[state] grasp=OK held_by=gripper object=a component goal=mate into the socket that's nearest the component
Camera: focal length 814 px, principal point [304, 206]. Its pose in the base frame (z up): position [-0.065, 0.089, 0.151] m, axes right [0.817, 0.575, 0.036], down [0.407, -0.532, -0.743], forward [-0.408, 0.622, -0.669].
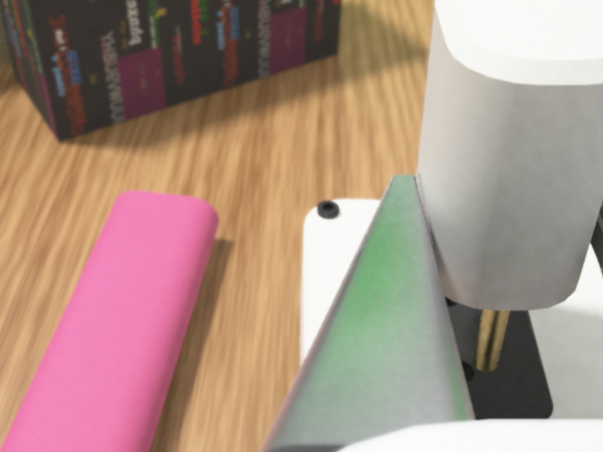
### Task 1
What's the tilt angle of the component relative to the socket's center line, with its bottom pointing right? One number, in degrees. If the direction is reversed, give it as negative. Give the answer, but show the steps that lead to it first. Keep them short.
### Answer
Bottom at [475, 324]
50 mm back along its center line: [520, 93]
If it were straight, that would be at [536, 104]
The difference has a component of 18.7 px left
At about 6.95 px/mm, that's 18.7 / 6.95 = 2.7 mm
Its rear end leans asin(2.7 / 50) = 3° that way, so its bottom points right
=> 3
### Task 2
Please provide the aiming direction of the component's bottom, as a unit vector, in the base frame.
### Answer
[0.06, -0.03, -1.00]
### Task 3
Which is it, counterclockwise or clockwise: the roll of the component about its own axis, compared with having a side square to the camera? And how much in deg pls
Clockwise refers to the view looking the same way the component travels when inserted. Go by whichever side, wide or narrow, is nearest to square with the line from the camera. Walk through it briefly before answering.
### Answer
Across its bottom, its midline runs from [464, 324] to [487, 324]
Square to the camera, that would run from [464, 322] to [487, 327]
So it's rolled about 17° counterclockwise
=> Counterclockwise, 17°
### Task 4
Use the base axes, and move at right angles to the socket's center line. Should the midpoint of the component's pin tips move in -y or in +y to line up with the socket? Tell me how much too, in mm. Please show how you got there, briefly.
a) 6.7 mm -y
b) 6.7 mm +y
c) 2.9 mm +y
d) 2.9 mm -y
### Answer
Move right ≈ -3.7 mm, along [0.96, 0.27, 0.00]
Move away from the camera ≈ 4.1 mm, along [-0.27, 0.96, 0.00]
y: -3.7 × 0.27 + 4.1 × 0.96 = 2.9 mm
=> c
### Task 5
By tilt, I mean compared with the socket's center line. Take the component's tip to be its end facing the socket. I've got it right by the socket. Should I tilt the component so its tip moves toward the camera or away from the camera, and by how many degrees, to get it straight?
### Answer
Tip away from the camera, 3°
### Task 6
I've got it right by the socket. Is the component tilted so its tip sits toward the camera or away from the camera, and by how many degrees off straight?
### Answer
Tip toward the camera, 3°
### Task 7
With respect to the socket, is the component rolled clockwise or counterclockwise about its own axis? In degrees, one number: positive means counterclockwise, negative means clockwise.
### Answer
0
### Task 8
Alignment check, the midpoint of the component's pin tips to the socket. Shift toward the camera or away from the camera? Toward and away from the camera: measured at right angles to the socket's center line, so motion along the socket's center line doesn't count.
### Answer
Away
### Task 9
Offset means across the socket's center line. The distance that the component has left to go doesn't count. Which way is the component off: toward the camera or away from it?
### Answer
Toward the camera, 4.1 mm.
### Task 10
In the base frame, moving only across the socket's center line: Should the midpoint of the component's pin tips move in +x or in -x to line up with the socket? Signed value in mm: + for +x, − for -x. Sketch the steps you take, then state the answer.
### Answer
Move right ≈ -3.7 mm, along [0.96, 0.27, 0.00]
Move away from the camera ≈ 4.1 mm, along [-0.27, 0.96, 0.00]
x: -3.7 × 0.96 + 4.1 × -0.27 = -4.7 mm
=> -4.7
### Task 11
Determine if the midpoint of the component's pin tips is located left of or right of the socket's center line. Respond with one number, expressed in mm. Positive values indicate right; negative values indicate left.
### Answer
3.7
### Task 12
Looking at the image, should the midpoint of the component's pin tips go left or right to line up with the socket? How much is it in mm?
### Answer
Left, 3.7 mm
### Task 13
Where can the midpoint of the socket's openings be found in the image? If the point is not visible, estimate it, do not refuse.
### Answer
[453, 332]
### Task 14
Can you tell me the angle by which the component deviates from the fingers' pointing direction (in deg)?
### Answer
90°
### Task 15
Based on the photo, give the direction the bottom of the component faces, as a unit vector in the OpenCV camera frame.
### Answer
[0.00, 0.78, 0.62]
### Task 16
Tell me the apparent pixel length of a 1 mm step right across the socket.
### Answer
5.1
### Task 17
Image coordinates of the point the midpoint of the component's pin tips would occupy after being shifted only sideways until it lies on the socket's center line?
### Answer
[460, 303]
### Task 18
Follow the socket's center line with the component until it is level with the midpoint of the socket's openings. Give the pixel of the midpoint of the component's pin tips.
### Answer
[468, 353]
